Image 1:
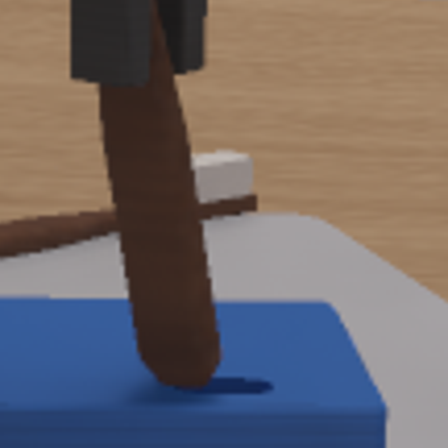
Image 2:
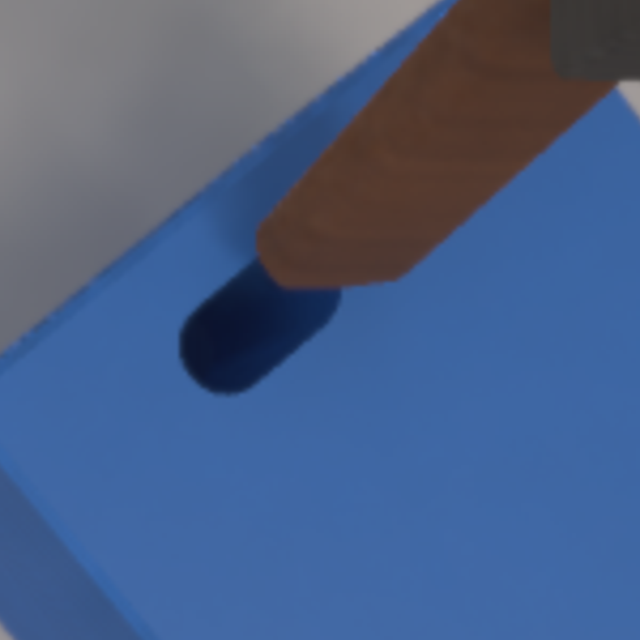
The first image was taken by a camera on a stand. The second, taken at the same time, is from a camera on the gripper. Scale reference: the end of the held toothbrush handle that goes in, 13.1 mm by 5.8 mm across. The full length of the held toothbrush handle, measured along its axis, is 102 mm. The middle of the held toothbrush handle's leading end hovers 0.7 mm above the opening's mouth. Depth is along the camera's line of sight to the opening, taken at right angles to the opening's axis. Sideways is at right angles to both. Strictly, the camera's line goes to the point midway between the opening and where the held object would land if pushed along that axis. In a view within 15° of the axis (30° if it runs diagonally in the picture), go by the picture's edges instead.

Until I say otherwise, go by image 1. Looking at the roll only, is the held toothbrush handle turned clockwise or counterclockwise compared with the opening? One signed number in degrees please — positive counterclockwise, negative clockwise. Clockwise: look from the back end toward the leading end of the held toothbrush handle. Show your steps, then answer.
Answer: Across its leading end, its midline runs from [161, 378] to [207, 384]
Matched to the opening, that would run from [157, 386] to [211, 376]
So it's rolled about 36° clockwise
So: -36
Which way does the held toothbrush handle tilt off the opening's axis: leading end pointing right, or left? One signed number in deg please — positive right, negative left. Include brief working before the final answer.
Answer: Leading end at [184, 381]
30 mm back along its center line: [153, 189]
If it were straight, that would be at [191, 178]
The difference has a component of 36.6 px left
At about 7.12 px/mm, that's 36.6 / 7.12 = 5.1 mm
Its back end leans asin(5.1 / 30) = 10° that way, so its leading end points right
So: 10
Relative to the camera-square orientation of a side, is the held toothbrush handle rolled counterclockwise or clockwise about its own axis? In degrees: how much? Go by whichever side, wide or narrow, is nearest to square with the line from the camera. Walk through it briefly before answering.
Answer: Across its leading end, its midline runs from [161, 378] to [207, 384]
Square to the camera, that would run from [157, 385] to [211, 377]
So it's rolled about 34° clockwise
So: Clockwise, 34°
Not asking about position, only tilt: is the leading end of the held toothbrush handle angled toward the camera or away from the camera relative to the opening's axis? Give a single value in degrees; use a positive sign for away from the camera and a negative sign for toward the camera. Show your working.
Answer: If it were straight, the held toothbrush handle would be seen about 73° from end-on
It's seen about 65° from end-on
Its back end leans 73 - 65 = 8° toward the camera, so its leading end points away from the camera
So: 8
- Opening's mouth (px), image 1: [223, 385]
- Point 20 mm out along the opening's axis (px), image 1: [228, 252]
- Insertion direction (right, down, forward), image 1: [-0.07, 0.93, 0.35]
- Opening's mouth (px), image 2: [260, 317]
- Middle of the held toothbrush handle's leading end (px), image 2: [315, 267]
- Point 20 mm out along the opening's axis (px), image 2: [352, 271]
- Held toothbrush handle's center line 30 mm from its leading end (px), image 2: [499, 82]
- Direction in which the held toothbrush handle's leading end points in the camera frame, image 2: [-0.27, 0.25, 0.93]
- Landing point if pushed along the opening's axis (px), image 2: [312, 268]
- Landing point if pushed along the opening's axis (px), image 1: [184, 386]
